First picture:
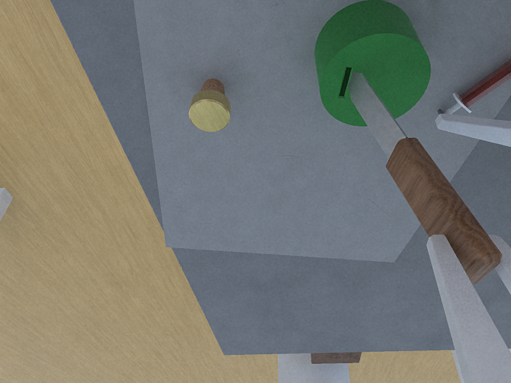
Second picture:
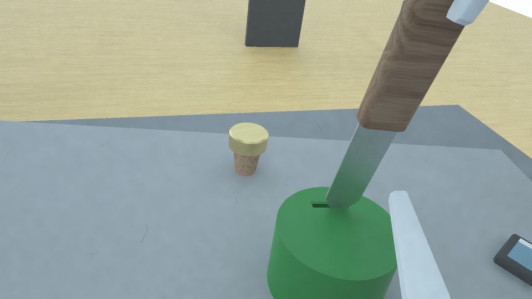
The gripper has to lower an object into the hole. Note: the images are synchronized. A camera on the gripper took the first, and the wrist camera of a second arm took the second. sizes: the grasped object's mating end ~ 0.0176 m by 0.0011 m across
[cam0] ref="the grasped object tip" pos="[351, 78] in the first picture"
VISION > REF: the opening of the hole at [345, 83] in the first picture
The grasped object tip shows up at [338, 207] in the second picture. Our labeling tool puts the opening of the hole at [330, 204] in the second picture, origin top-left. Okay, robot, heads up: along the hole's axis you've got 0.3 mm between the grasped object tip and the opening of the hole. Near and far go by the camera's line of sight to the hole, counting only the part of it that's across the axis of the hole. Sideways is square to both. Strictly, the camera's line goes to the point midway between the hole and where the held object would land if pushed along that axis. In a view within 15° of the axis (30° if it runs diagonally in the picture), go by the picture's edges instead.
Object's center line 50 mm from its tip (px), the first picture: [388, 135]
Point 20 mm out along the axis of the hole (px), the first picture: [350, 104]
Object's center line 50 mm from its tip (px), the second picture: [369, 143]
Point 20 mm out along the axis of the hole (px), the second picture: [338, 174]
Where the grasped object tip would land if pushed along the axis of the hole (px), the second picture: [337, 207]
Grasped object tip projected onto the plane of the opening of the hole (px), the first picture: [351, 78]

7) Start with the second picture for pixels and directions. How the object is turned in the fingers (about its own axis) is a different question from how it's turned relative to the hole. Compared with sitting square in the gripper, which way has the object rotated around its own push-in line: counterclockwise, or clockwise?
It has rotated clockwise, by 6.7 degrees.

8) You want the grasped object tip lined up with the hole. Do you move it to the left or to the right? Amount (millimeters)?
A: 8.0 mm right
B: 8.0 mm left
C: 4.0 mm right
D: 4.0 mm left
D

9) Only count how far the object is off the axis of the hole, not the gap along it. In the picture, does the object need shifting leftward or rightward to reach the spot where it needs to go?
It needs shifting leftward.

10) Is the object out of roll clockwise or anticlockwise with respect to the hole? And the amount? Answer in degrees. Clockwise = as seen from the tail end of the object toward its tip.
Clockwise, 3.0°

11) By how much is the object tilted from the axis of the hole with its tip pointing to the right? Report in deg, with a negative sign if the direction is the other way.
-6.2

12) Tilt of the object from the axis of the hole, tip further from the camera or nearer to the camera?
Further

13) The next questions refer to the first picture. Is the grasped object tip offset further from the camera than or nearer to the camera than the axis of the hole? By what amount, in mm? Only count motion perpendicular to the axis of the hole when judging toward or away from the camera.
Nearer, 2.0 mm
